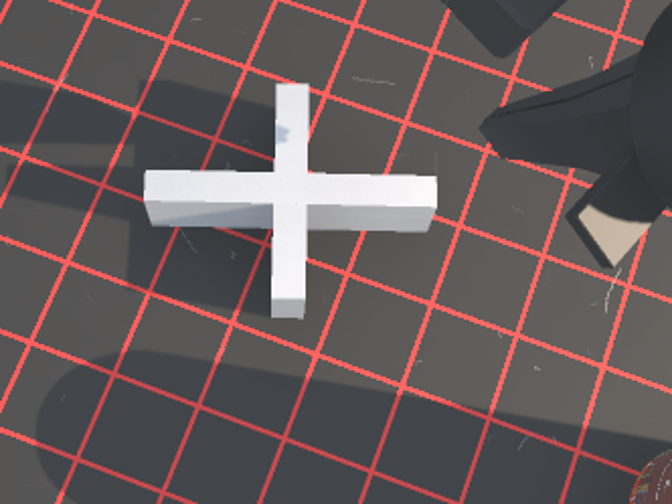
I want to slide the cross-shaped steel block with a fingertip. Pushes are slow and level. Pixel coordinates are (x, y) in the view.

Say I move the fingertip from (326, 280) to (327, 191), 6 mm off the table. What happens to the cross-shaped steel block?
It slides, and turns counterclockwise by about 20° (seen from above).
